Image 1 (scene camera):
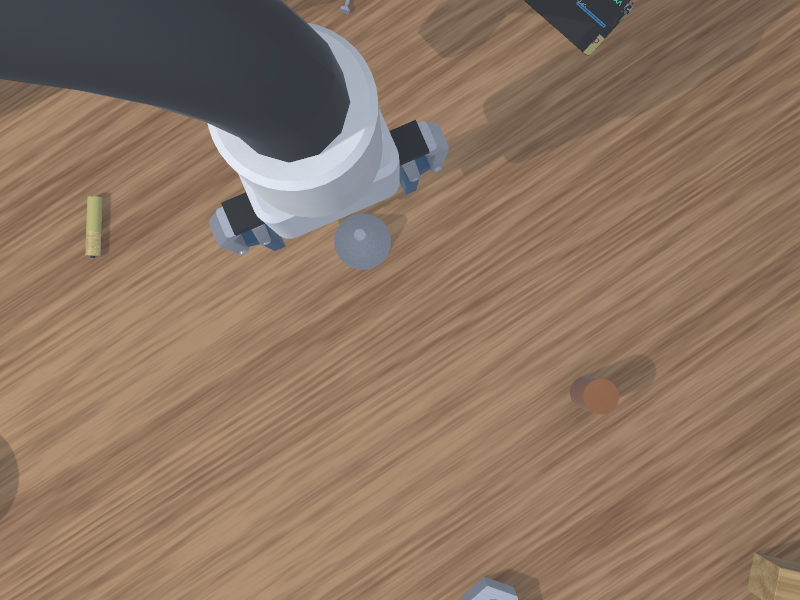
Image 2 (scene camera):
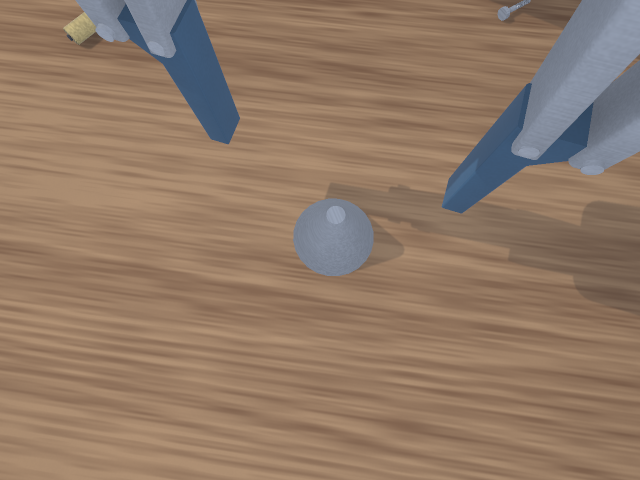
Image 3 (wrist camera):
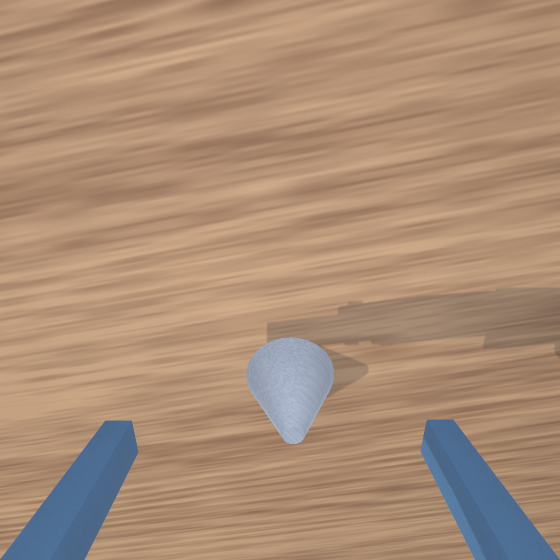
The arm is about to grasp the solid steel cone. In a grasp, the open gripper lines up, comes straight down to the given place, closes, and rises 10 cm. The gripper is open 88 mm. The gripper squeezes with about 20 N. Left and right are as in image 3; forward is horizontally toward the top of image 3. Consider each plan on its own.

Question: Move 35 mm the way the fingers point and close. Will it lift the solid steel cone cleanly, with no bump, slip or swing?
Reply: No

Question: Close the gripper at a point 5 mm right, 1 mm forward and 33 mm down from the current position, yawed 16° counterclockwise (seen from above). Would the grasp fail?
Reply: Yes.

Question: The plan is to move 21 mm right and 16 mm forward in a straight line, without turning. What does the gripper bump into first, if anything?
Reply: Nothing
